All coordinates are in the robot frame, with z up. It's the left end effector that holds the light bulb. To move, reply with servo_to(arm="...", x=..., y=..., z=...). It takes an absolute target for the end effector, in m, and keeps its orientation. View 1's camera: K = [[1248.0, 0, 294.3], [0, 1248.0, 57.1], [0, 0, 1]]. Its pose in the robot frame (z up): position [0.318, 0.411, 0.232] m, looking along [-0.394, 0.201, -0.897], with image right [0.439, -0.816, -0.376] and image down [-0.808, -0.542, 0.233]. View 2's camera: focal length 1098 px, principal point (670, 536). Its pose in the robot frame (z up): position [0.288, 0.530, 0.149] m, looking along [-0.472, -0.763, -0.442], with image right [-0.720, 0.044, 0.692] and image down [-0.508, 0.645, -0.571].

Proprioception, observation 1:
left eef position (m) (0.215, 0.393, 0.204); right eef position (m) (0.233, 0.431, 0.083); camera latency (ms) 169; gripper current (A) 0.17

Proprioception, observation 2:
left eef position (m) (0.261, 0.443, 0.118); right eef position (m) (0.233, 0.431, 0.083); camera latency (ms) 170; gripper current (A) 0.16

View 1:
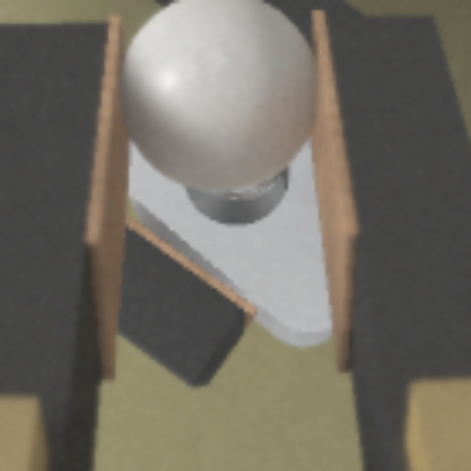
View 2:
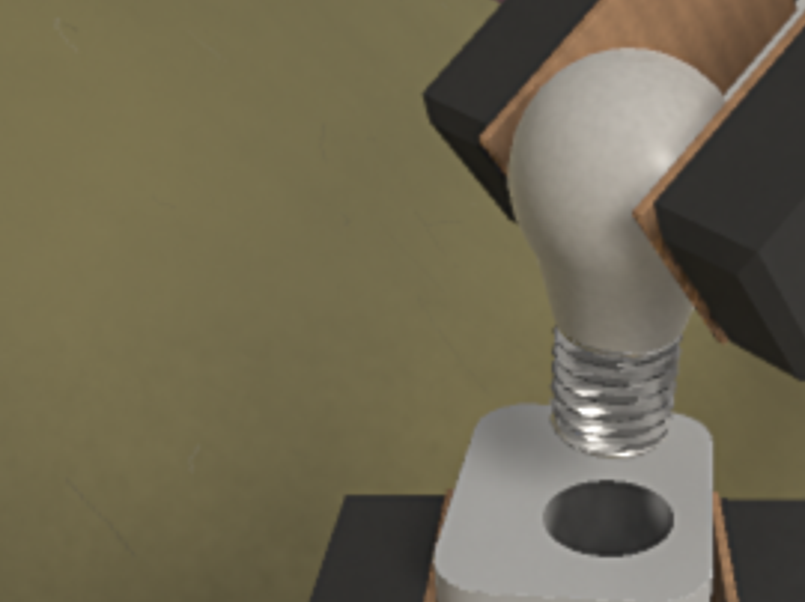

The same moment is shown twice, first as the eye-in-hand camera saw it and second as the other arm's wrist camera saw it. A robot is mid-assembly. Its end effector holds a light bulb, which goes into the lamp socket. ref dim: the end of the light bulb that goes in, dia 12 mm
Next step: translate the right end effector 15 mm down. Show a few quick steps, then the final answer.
Now at (0.233, 0.431, 0.083)
Move by (0.000, 0.000, -0.015)
x: 0.233 + 0.000 = 0.233
y: 0.431 + 0.000 = 0.431
z: 0.083 - 0.015 = 0.068
Answer: servo_to(arm="right", x=0.233, y=0.431, z=0.068)
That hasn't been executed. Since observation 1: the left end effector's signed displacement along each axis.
(0.046, 0.050, -0.086)
